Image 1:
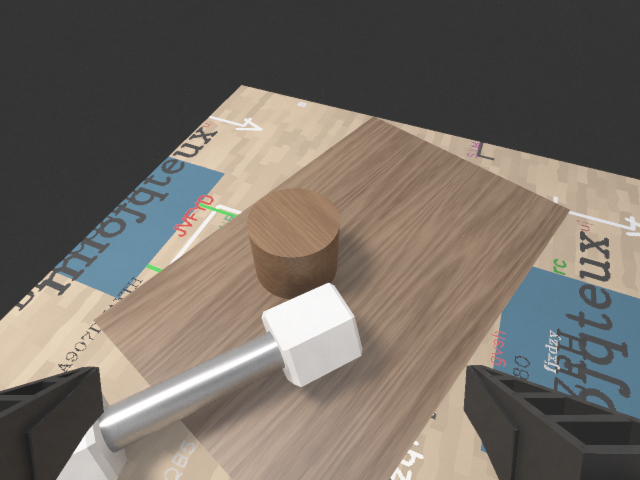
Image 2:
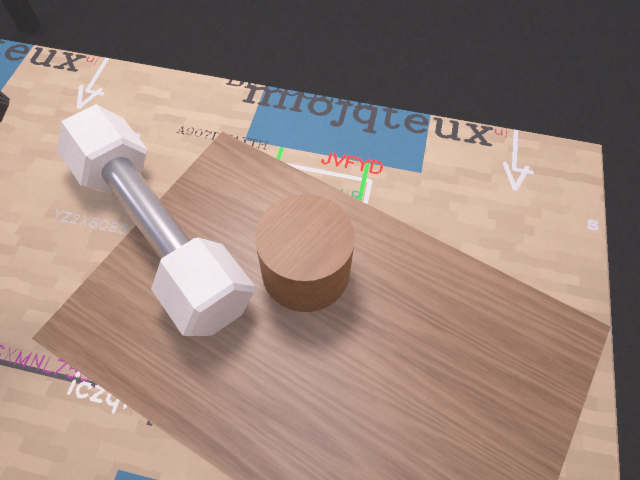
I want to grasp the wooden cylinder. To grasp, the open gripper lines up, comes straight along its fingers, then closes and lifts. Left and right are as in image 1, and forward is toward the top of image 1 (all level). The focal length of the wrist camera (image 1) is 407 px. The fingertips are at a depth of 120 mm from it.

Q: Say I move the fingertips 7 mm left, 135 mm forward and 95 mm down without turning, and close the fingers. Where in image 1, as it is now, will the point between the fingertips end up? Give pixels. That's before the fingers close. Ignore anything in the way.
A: [293, 240]

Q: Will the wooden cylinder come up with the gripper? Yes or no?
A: Yes

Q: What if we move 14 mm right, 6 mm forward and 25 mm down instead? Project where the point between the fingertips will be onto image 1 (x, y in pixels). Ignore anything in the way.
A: [328, 395]

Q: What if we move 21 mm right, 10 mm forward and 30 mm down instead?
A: [347, 391]
